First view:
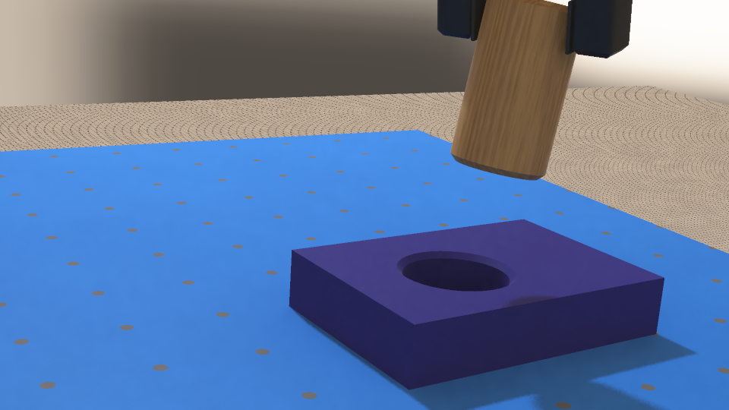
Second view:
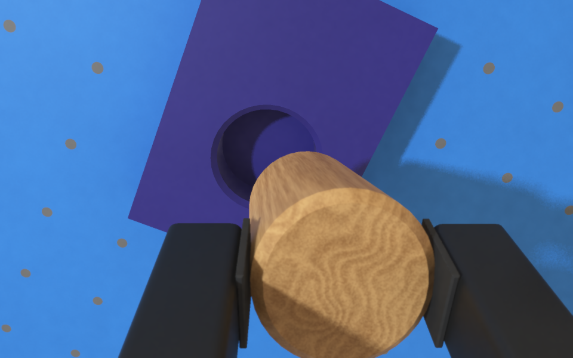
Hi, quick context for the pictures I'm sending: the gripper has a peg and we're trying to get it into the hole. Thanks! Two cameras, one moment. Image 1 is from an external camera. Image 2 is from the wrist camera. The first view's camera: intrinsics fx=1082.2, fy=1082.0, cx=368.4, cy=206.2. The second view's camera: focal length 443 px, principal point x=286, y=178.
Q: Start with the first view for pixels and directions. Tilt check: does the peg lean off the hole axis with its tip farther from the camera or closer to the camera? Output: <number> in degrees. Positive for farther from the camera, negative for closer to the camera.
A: -7
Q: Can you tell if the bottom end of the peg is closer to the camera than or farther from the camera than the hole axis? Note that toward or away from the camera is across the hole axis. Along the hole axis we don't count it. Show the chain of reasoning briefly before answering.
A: The first view: tip at x=496, y=169, hole at x=456, y=270
The second view: tip at x=304, y=205, hole at x=266, y=160
Let g be the gap along the axis, d the offset away from the first view's camera, and s the offset to the right in the first view
s ≈ 9.7 mm
In the first view it looks 33.1 mm out along the axis: 0.95 g + 0.32 d = 33.1
In the second view it looks 11.5 mm out along the axis: 0.31 g - 0.8 d - 0.51 s = 11.5
Solving: g = 36.9 mm, d = -6.2 mm
Final answer: closer
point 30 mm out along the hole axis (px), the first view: x=464, y=183
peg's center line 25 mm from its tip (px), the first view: x=515, y=92
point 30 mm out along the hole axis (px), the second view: x=264, y=191
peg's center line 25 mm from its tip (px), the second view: x=318, y=231
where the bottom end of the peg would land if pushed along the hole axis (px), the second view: x=299, y=163
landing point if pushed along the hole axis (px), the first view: x=485, y=279
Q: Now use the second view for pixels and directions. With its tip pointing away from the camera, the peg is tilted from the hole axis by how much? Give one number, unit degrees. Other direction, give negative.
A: +10
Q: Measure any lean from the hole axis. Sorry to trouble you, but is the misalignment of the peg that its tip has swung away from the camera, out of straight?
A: Yes
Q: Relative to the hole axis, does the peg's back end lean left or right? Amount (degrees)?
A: 4 degrees right
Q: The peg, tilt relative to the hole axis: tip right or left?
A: left
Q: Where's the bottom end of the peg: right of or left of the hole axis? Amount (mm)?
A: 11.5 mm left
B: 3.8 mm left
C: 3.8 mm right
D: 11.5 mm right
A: D
